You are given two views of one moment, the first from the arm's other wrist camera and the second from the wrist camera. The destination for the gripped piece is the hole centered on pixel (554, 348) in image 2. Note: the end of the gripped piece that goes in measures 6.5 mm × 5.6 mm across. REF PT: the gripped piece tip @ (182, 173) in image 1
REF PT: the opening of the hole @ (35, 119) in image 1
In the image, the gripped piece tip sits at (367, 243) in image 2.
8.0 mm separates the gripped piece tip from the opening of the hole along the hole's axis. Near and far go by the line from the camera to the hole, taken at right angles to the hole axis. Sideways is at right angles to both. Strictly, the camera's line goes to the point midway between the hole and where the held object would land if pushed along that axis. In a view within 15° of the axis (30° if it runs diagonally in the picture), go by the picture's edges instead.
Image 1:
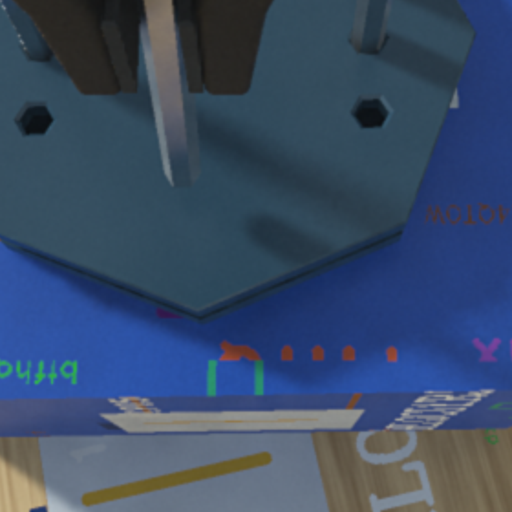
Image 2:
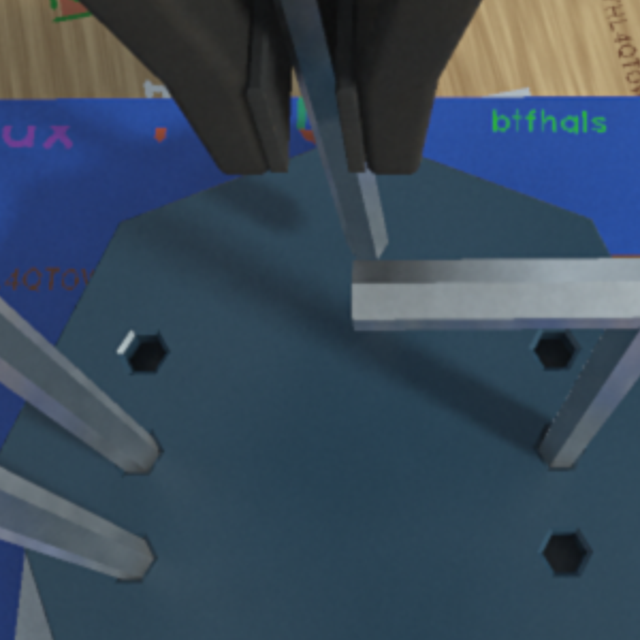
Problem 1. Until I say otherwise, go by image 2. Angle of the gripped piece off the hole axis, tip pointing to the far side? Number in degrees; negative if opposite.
2

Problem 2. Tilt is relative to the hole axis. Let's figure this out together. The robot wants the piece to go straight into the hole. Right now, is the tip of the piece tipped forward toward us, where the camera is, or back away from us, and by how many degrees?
Back away from us, 2 degrees.

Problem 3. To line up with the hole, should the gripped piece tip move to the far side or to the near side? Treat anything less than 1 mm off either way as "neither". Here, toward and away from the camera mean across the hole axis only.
Near side

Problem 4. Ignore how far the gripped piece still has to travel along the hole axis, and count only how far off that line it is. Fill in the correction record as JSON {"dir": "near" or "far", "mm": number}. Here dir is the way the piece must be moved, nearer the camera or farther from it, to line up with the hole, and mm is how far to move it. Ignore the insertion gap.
{"dir": "near", "mm": 10.3}

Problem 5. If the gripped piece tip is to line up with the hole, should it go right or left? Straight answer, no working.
Right

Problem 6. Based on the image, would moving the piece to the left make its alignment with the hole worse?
Yes

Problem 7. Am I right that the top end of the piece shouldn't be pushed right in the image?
No

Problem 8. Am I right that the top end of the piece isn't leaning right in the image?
Yes
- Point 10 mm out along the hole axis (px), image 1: (22, 96)
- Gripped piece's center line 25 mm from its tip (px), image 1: (175, 113)
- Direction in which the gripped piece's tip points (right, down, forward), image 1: [-0.03, 0.33, 0.94]
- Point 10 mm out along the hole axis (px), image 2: (563, 329)
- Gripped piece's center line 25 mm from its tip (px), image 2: (351, 178)
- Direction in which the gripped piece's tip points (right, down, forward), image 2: [0.03, 0.28, 0.96]
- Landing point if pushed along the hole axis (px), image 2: (369, 261)
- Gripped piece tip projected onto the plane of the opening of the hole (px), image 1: (186, 188)
